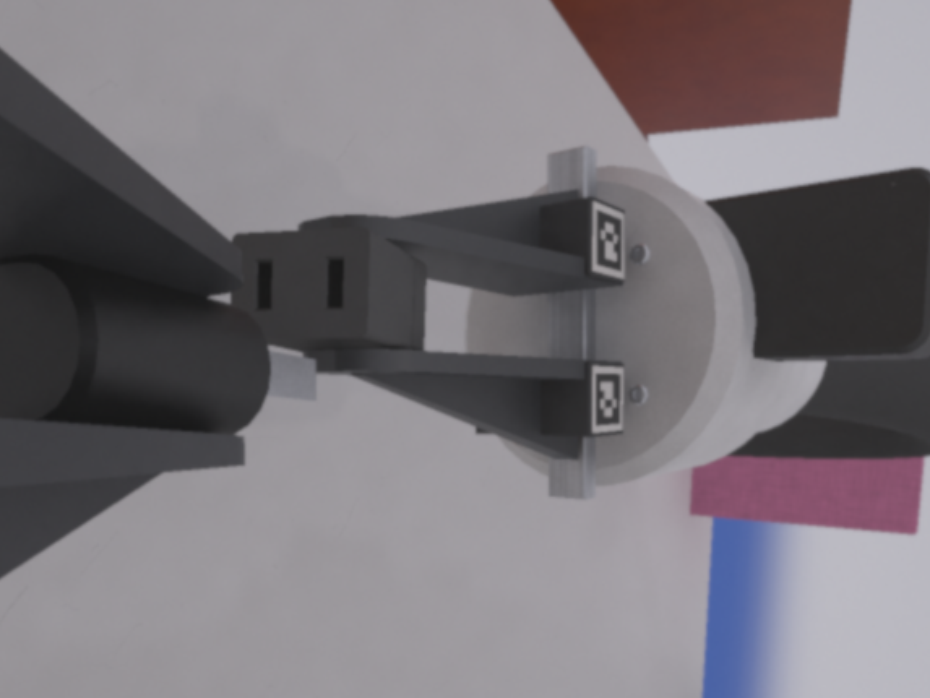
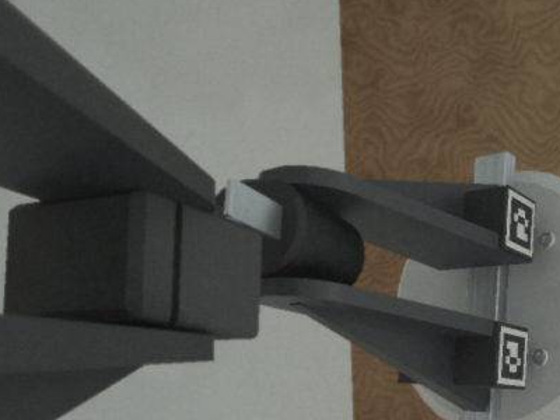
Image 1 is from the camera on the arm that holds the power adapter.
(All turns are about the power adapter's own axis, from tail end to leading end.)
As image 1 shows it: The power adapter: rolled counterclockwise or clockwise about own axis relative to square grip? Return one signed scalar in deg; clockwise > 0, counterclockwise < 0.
0
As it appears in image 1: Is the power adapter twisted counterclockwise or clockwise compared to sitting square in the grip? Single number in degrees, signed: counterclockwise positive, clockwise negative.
0
